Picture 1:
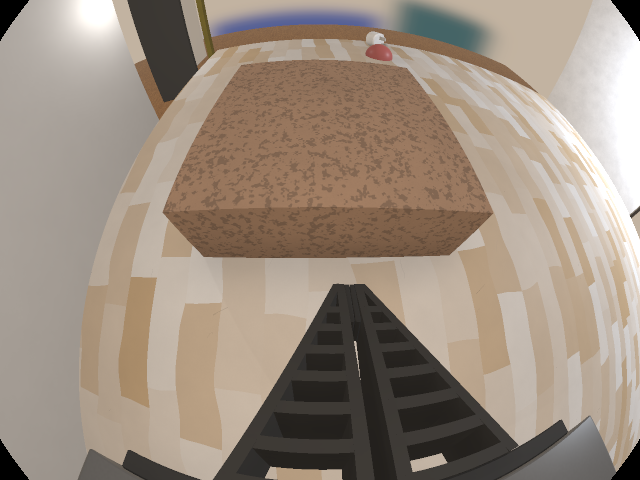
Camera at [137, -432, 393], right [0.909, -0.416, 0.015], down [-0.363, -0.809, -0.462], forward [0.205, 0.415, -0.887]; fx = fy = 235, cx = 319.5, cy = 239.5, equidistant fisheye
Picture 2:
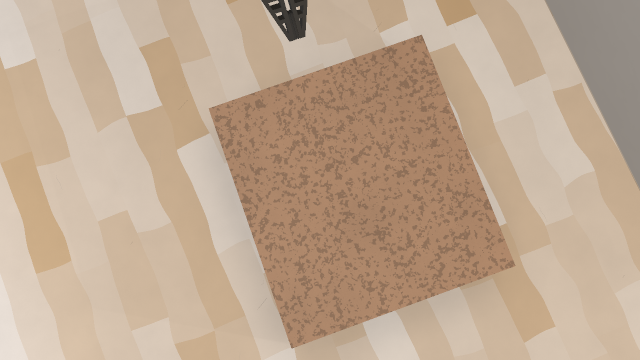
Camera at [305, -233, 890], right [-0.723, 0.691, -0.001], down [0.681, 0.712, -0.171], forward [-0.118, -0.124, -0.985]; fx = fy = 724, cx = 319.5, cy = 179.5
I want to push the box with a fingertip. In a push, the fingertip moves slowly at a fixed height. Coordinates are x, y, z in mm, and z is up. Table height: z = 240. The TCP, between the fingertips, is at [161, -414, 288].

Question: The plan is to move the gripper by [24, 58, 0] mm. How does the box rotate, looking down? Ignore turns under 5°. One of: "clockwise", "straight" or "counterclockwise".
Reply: straight

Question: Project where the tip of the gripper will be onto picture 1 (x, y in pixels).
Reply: [337, 187]

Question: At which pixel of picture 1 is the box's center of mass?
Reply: [327, 130]

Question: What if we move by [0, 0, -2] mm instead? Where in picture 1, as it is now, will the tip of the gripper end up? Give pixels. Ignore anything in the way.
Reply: [347, 295]
